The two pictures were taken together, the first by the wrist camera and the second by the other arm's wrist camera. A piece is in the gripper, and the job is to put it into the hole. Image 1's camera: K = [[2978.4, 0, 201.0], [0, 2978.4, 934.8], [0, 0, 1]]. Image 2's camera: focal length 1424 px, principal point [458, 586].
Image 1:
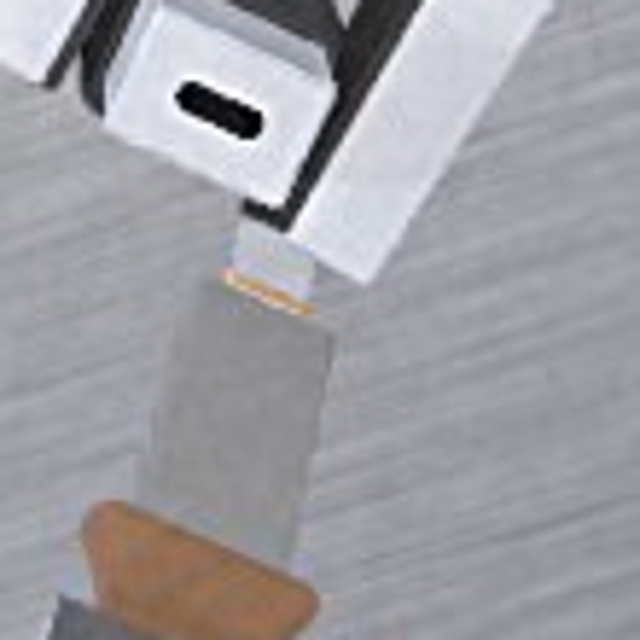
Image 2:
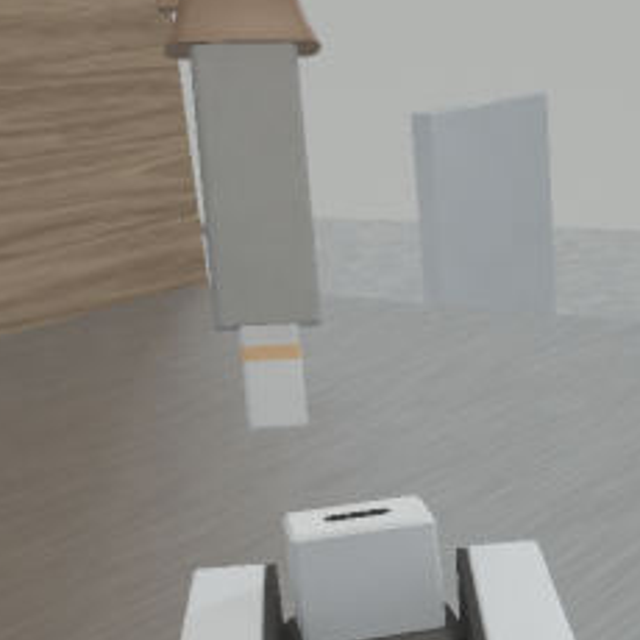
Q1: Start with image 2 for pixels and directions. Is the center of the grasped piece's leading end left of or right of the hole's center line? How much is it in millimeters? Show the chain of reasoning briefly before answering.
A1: Tip at [277, 426], hole at [356, 514]
Gap along the axis ≈ 7.0 mm
Pushed straight in, it lands at [289, 512]
Its miss has a component of 66.6 px left
Scale that way ≈ 12.73 px/mm
Offset = 66.6 / 12.73 = 5.2 mm
=> 5.2 mm left
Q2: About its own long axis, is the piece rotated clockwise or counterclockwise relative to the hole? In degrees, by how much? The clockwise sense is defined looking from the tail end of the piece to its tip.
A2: 1 degree counterclockwise
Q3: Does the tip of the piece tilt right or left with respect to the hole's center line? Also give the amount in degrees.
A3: 2 degrees left
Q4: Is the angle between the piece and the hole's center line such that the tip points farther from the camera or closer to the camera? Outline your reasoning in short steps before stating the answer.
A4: If it were straight, the piece would be seen about 79° from end-on
It's seen about 96° from end-on
Its tail end leans 96 - 79 = 17° farther from the camera, so its tip points closer to the camera
=> closer
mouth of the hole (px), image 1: [220, 110]
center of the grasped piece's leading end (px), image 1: [277, 244]
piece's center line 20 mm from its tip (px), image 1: [227, 454]
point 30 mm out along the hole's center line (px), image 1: [246, 277]
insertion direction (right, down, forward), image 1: [-0.04, -0.50, 0.86]
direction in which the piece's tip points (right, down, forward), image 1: [0.14, -0.69, 0.71]
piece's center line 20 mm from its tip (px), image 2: [254, 171]
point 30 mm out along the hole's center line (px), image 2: [308, 110]
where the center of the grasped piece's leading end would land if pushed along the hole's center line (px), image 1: [270, 207]
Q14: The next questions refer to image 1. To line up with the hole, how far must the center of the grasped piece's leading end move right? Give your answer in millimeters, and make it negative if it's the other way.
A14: -1.8
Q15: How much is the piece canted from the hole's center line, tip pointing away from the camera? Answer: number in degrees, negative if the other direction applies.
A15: -12
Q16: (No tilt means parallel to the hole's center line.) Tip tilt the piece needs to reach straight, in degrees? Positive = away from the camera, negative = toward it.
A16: +12°
